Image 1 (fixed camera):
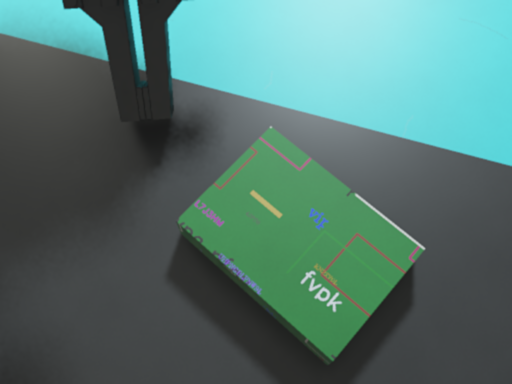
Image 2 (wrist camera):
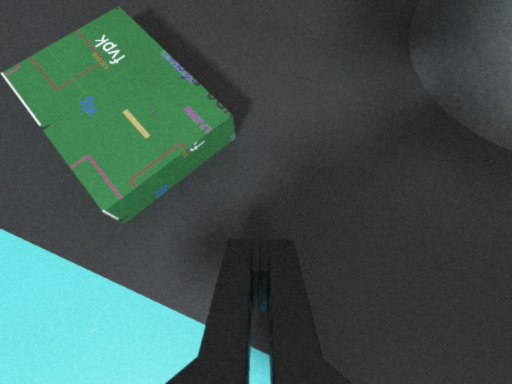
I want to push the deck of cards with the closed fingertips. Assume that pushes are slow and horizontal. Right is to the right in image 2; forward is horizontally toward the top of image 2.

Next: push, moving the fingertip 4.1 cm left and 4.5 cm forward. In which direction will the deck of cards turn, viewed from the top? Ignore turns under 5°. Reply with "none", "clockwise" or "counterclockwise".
none

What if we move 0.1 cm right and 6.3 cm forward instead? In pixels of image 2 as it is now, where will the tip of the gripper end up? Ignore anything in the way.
(262, 107)

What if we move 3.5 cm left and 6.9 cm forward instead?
(179, 96)
